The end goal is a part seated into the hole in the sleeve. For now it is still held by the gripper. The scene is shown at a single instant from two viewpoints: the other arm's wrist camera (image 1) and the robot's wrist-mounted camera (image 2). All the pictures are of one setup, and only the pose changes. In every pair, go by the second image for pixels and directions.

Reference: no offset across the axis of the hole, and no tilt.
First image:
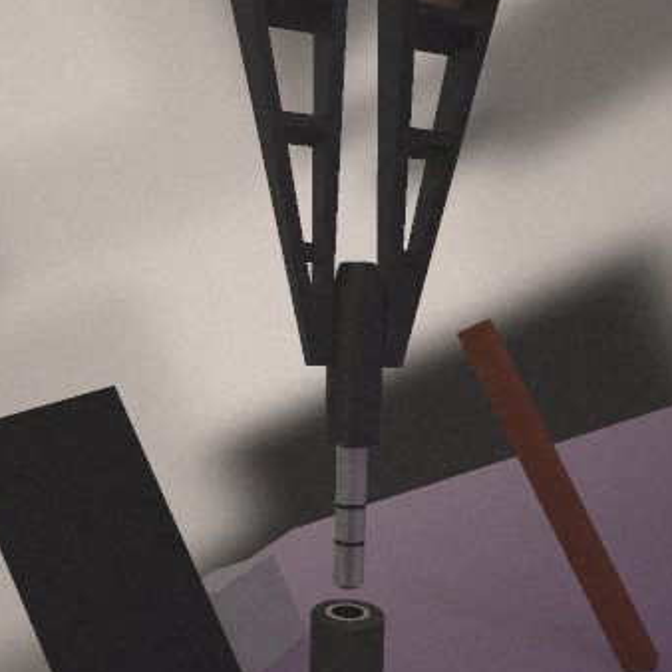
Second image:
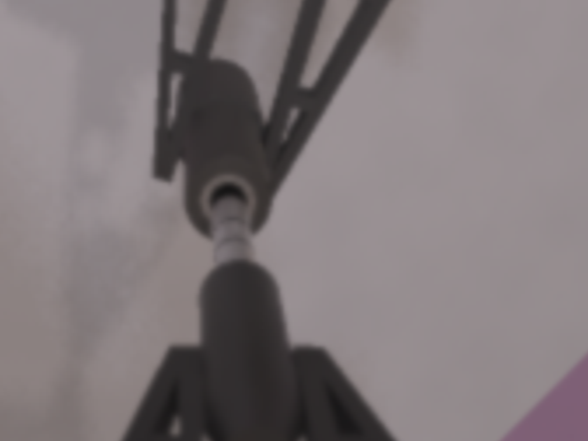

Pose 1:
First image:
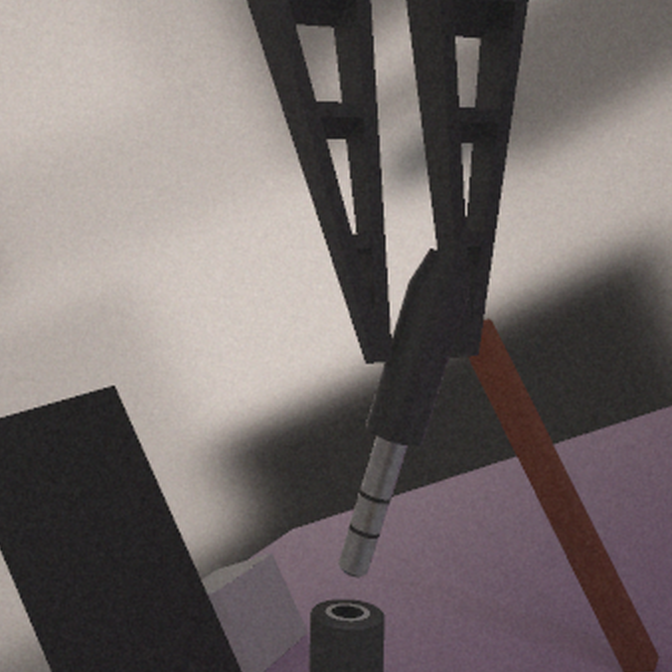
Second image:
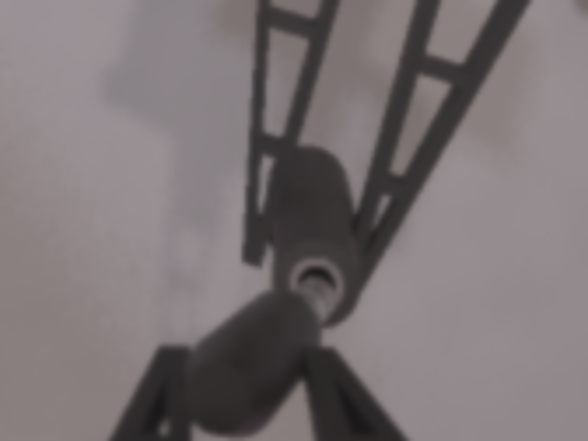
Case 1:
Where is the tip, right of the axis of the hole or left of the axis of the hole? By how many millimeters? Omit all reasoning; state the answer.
left, 0.1 mm
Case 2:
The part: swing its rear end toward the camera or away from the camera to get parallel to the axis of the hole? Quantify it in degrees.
away, 12°
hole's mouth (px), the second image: (316, 285)

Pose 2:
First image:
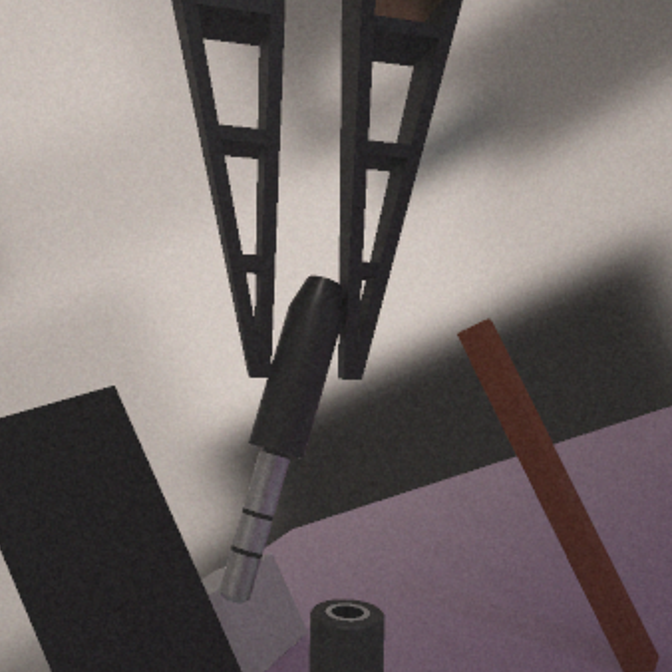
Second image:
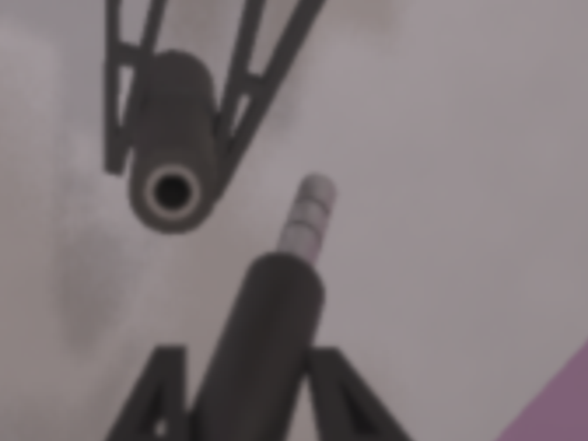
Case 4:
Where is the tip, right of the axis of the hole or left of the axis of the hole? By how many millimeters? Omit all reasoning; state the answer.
right, 24.4 mm
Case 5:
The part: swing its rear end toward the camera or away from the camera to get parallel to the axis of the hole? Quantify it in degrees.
toward, 4°
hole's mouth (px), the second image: (172, 192)

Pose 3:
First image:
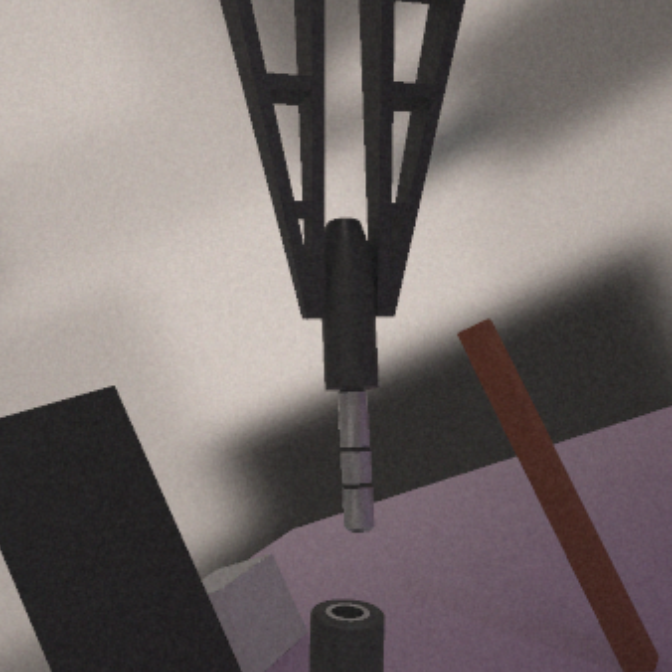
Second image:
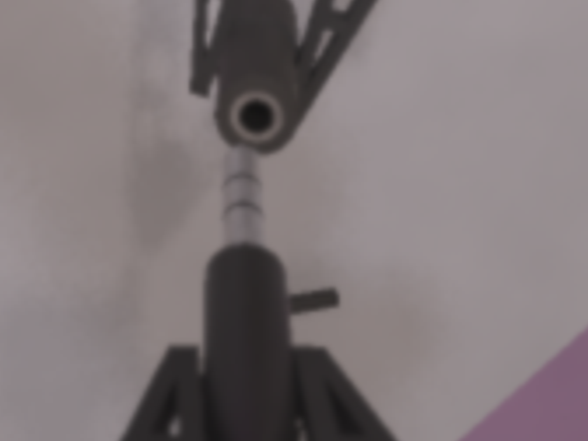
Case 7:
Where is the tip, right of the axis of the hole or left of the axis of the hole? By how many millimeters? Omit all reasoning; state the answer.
left, 2.5 mm
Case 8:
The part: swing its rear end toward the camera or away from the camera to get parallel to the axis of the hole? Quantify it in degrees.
toward, 8°
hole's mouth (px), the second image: (256, 116)
